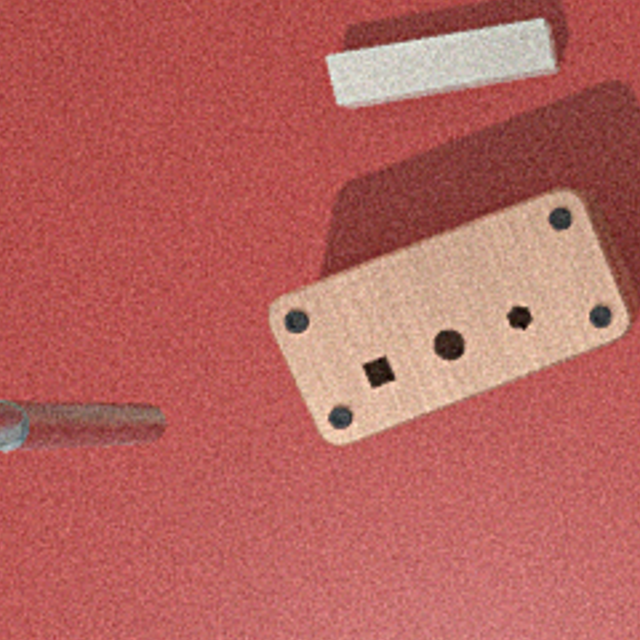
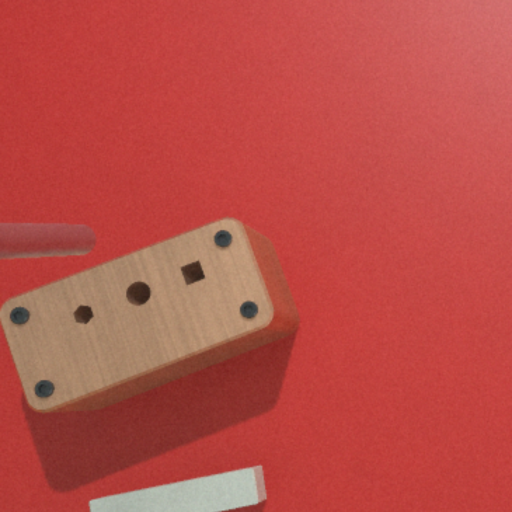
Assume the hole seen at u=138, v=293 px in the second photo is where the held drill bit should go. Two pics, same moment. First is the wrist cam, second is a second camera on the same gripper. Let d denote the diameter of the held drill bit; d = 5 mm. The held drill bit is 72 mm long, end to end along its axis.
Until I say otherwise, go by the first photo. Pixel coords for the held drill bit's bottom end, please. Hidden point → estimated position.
[146, 423]
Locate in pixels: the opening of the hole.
[449, 344]
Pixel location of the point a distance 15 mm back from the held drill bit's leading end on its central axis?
[86, 424]
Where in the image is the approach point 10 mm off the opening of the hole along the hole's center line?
[438, 350]
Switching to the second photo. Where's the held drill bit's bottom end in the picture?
[81, 239]
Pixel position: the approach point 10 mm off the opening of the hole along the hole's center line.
[122, 289]
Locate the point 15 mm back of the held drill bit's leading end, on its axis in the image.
[37, 240]
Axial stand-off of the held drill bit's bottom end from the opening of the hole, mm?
80.6 mm
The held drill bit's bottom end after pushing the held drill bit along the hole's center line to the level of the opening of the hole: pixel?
[225, 288]
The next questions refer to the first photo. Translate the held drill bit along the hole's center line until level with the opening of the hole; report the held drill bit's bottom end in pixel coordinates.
[332, 350]
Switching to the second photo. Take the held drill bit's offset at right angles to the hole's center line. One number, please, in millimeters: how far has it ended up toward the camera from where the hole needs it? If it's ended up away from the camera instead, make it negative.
+20.0 mm
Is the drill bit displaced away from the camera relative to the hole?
No
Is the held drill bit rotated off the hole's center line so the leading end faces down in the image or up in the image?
up
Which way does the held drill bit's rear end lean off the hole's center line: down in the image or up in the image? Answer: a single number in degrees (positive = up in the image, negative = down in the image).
-9
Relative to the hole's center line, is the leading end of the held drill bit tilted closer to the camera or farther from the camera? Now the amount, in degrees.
3 degrees farther
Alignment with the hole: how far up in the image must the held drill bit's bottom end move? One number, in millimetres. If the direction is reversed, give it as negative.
-7.1
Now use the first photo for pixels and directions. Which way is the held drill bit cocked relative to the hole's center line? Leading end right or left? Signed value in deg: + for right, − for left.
0
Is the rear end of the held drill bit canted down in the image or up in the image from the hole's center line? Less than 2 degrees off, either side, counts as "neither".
up
